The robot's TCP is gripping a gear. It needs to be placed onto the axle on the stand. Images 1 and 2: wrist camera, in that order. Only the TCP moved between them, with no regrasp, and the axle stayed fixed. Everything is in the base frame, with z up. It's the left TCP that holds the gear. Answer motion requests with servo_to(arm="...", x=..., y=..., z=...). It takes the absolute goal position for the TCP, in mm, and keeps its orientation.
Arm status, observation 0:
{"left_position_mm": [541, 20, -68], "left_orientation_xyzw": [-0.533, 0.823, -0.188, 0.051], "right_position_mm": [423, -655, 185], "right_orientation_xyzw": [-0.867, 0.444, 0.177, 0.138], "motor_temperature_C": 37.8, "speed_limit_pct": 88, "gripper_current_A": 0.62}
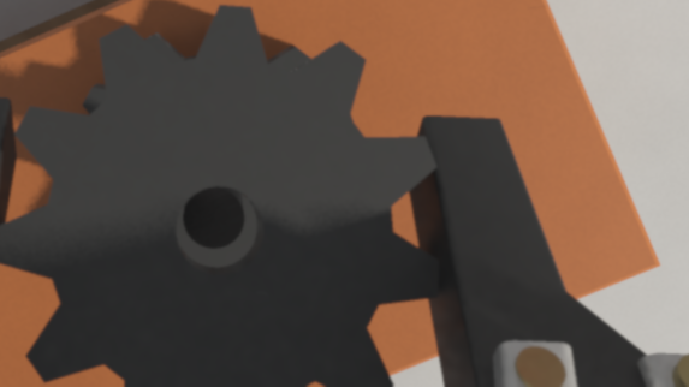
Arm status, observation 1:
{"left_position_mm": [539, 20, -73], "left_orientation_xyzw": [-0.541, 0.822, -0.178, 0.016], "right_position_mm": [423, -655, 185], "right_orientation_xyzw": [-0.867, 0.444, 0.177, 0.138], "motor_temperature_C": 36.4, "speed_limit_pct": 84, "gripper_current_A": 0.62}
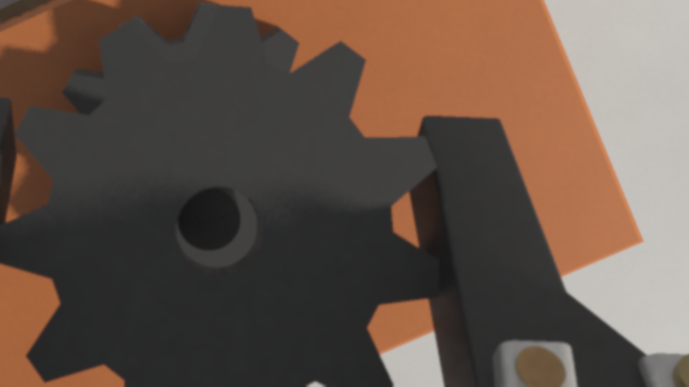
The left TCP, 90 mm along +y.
servo_to(arm="left", x=539, y=110, z=-73)
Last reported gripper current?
0.62 A
